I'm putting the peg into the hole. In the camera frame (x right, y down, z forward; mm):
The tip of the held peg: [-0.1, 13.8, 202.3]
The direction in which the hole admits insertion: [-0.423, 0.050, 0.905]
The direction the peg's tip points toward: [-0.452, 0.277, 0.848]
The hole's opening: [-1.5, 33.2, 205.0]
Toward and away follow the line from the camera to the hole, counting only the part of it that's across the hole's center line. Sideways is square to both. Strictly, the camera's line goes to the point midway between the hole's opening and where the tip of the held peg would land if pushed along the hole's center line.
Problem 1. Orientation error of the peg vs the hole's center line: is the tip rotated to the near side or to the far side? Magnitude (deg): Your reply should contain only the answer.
1° to the near side
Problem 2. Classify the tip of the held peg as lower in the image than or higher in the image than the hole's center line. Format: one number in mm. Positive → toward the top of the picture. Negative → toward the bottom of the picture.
19.0
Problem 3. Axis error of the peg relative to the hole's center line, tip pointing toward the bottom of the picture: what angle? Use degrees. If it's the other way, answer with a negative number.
14
